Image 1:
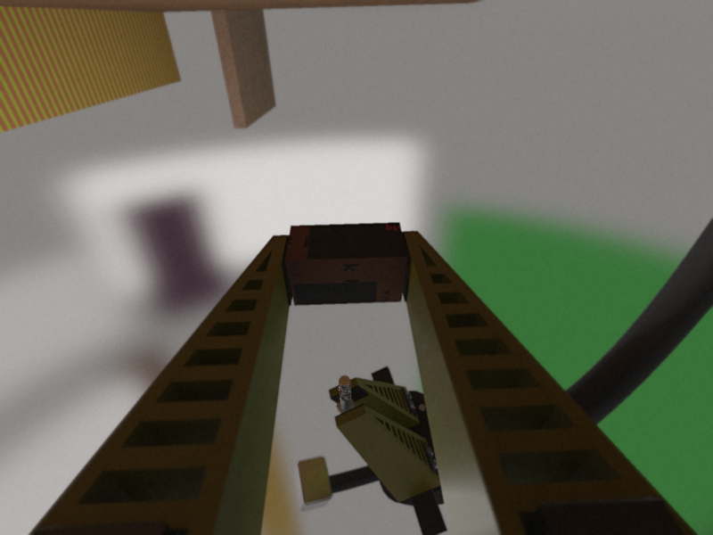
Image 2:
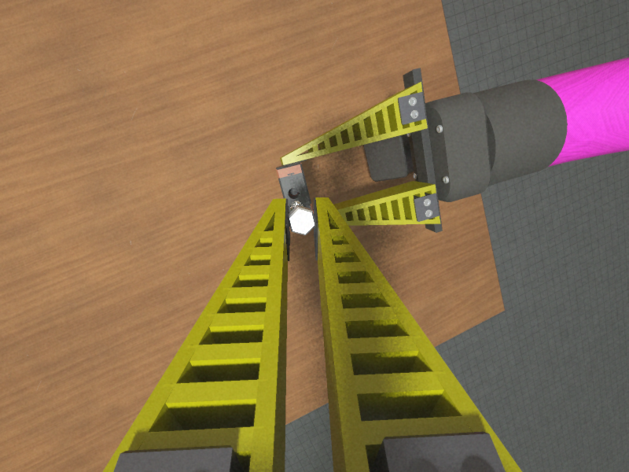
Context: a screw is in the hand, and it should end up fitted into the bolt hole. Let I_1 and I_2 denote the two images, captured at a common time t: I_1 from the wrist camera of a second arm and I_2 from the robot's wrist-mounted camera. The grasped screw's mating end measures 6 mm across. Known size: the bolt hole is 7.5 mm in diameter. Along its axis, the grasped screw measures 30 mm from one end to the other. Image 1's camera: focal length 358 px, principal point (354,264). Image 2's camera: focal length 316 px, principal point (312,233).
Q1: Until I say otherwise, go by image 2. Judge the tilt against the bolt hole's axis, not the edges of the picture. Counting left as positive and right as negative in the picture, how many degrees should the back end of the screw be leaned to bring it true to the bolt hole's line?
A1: 3°
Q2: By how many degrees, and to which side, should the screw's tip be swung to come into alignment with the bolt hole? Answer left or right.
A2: 3 degrees, right
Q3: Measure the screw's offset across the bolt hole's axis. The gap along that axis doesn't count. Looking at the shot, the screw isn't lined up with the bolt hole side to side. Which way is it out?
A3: Right
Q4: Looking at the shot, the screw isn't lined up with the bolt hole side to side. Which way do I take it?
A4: Left
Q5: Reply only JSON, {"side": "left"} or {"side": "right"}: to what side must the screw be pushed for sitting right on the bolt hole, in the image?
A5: {"side": "left"}
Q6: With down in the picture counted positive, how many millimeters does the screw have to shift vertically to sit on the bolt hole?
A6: 3 mm
